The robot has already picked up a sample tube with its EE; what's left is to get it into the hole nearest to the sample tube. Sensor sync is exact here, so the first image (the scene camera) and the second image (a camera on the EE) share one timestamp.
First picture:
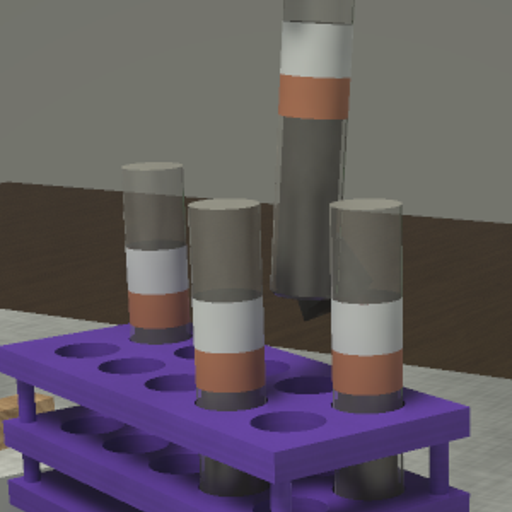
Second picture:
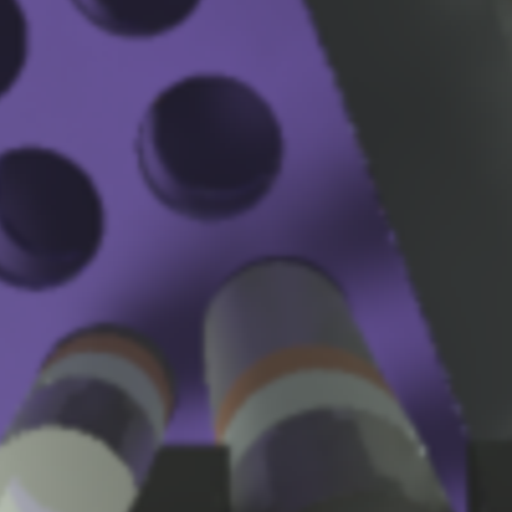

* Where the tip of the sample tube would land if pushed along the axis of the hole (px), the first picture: (305, 381)
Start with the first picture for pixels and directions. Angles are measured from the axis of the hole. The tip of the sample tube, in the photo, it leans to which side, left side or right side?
left
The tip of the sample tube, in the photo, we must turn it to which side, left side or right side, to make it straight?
right
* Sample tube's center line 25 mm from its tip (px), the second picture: (293, 385)
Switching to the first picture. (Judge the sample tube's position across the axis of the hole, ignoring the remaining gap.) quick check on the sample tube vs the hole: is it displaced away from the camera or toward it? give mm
away from the camera, 4 mm
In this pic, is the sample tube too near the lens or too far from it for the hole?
Too far
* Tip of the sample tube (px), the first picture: (303, 294)
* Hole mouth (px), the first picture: (309, 385)
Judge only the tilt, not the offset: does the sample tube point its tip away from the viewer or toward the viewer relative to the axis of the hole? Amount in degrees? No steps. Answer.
Toward, 1 degree
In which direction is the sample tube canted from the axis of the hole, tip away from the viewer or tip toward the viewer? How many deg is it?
Toward, 1 degree
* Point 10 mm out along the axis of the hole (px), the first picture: (308, 347)
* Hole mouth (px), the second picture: (280, 326)
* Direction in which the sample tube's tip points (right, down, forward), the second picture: [-0.03, -0.28, 0.96]
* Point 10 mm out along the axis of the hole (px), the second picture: (279, 342)
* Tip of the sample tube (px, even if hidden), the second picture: (278, 334)
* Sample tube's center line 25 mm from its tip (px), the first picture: (308, 197)
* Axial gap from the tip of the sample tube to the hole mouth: 23 mm
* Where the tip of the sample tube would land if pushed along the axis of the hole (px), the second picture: (280, 296)
